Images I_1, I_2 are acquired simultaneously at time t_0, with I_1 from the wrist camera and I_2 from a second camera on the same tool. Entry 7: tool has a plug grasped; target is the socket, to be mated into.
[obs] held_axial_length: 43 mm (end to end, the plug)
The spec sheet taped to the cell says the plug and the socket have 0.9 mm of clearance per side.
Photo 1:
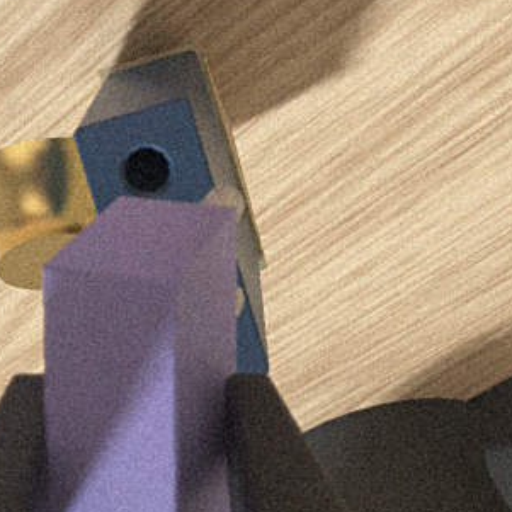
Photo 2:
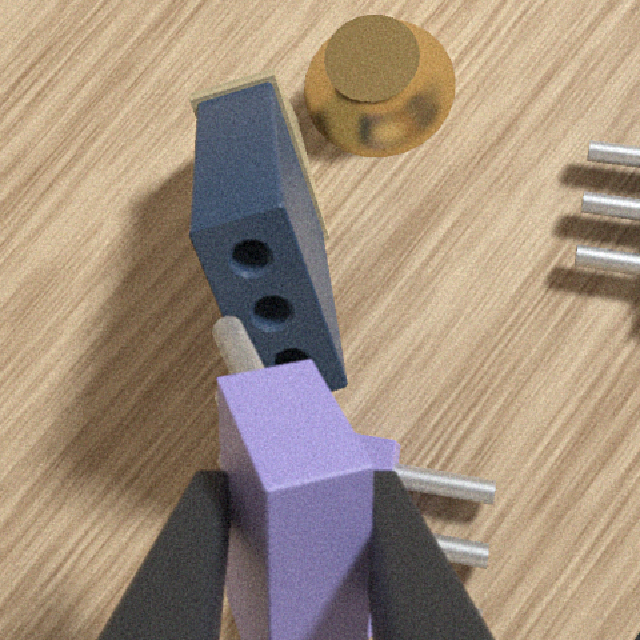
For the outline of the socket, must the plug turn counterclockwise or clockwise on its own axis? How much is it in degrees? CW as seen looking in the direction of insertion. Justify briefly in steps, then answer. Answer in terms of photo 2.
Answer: Across its leading end, its midline runs from (216, 398) to (242, 392)
Matched to the socket, that would run from (216, 401) to (242, 389)
So it's rolled about 17° clockwise
=> 17° counterclockwise

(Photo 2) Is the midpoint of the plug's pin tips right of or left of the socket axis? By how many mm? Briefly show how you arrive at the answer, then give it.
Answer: Leading end at (229, 395), socket at (271, 313)
Gap along the axis ≈ 20.8 mm
Pushed straight in, it lands at (229, 317)
Its miss has a component of 42.7 px left
Scale that way ≈ 5.71 px/mm
Offset = 42.7 / 5.71 = 7.5 mm
=> 7.5 mm left

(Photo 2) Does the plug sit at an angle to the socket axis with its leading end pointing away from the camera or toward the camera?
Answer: Away

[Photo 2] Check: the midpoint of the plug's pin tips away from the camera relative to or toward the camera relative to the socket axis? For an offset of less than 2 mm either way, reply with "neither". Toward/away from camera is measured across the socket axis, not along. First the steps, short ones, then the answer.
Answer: Photo 2: leading end at (229, 395), socket at (271, 313)
Photo 1: leading end at (225, 297), socket at (171, 252)
Let g be the gap along the axis, d the offset away from photo 2's camera, and s the offset to the right in photo 2
s ≈ -7.5 mm
In photo 2 it looks 12.1 mm out along the axis: 0.58 g + 0.81 d + 0.03 s = 12.1
In photo 1 it looks 4.4 mm out along the axis: 0.28 g - 0.95 d + 0.14 s = 4.4
Solving: g = 20.7 mm, d = 0.4 mm
=> neither

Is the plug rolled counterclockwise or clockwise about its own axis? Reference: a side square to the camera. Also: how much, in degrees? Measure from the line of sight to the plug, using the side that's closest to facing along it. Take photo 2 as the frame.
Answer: 18° clockwise

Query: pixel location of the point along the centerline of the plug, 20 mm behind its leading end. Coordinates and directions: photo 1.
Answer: (179, 364)

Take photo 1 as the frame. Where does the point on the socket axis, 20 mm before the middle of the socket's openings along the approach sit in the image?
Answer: (165, 298)

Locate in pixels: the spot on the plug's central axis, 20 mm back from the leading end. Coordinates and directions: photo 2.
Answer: (265, 477)

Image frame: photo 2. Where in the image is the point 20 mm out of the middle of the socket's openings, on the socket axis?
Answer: (276, 388)

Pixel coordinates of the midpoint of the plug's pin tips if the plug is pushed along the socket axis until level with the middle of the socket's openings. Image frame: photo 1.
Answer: (224, 250)

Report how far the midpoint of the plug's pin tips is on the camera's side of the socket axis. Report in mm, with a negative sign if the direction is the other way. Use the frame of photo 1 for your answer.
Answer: 0.9
